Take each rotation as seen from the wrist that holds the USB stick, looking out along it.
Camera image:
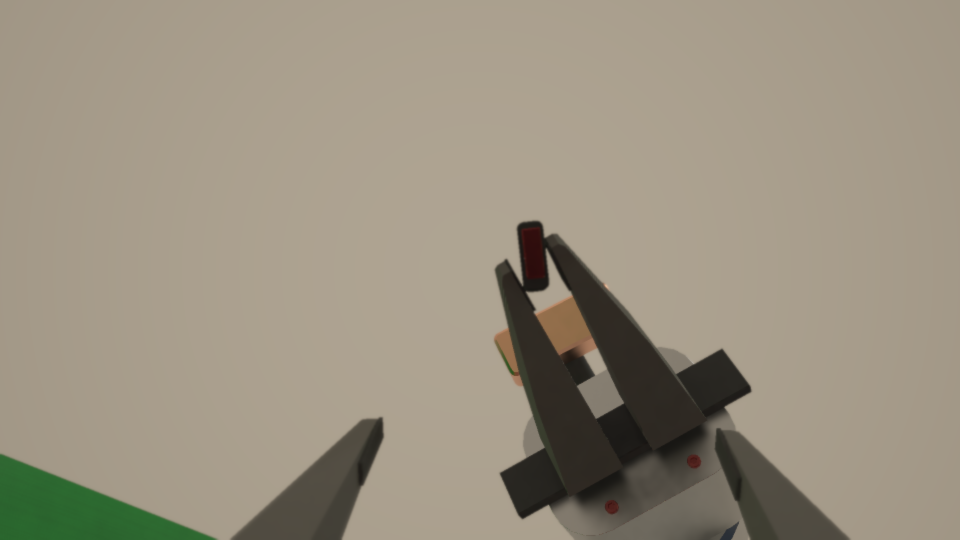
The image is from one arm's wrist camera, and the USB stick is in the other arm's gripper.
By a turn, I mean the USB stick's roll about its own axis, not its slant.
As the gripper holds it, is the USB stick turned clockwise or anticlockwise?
Anticlockwise
